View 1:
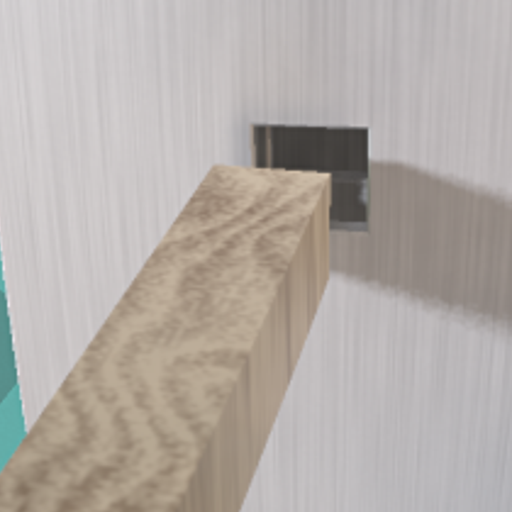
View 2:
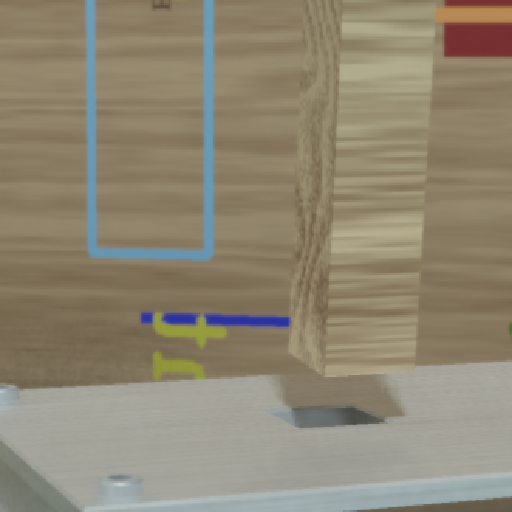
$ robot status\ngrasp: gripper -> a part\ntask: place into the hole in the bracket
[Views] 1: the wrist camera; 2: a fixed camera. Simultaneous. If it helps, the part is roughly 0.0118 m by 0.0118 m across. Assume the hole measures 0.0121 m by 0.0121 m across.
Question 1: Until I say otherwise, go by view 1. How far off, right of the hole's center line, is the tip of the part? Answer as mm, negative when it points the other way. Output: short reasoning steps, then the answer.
Tip at (272, 222), hole at (310, 180)
Gap along the axis ≈ 7.3 mm
Pushed straight in, it lands at (279, 192)
Its miss has a component of 27.5 px left
Scale that way ≈ 9.37 px/mm
Offset = 27.5 / 9.37 = 2.9 mm
So: -2.9
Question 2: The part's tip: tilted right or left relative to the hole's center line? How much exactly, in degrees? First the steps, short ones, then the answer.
Tip at (272, 222)
30 mm back along its center line: (187, 385)
If it were straight, that would be at (228, 391)
The difference has a component of 41.5 px left
At about 12.77 px/mm, that's 41.5 / 12.77 = 3.2 mm
Its back end leans asin(3.2 / 30) = 6° that way, so its tip points right
So: right, 6°
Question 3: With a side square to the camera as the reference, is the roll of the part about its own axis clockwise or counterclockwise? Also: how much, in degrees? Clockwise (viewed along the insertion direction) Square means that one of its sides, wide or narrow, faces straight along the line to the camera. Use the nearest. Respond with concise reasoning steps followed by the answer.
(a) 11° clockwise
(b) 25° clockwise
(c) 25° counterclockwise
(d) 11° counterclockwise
Across its tip, its midline runs from (215, 217) to (329, 227)
Square to the camera, that would run from (220, 195) to (324, 248)
So it's rolled about 25° counterclockwise
So: c
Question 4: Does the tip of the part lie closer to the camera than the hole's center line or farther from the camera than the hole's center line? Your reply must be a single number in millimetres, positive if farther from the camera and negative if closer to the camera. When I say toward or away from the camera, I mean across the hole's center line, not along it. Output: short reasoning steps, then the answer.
View 1: tip at (272, 222), hole at (310, 180)
View 2: tip at (350, 361), hole at (328, 415)
Let g be the gap along the axis, d the offset away from view 1's camera, and s the offset to the right in view 1
s ≈ -2.9 mm
In view 1 it looks 4.9 mm out along the axis: 0.42 g + 0.91 d + 0.03 s = 4.9
In view 2 it looks 6.7 mm out along the axis: 0.98 g + 0.04 d + 0.19 s = 6.7
Solving: g = 7.3 mm, d = 2.1 mm
So: 2.1
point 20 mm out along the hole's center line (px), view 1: (292, 271)
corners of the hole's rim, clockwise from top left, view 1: (253, 126), (368, 129), (366, 233), (255, 229)
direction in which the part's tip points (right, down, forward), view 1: [0.20, -0.30, 0.93]
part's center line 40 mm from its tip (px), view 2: (367, 36)
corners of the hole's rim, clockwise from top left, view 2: (266, 410), (353, 404), (392, 421), (302, 427)
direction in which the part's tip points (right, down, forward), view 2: [-0.03, 0.98, 0.22]
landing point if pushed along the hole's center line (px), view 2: (349, 419)
